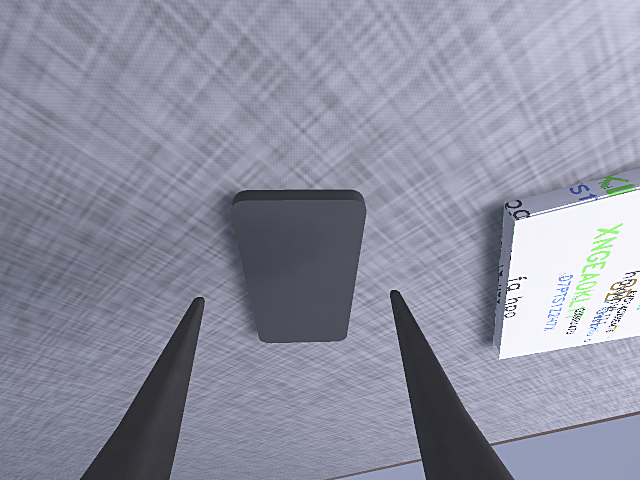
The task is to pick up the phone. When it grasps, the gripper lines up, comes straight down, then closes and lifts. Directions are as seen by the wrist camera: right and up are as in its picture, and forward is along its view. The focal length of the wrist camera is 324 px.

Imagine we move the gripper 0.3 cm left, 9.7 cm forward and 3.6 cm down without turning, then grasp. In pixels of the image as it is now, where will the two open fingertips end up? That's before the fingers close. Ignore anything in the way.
(247, 323) and (356, 319)

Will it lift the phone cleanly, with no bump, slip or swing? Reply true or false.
true
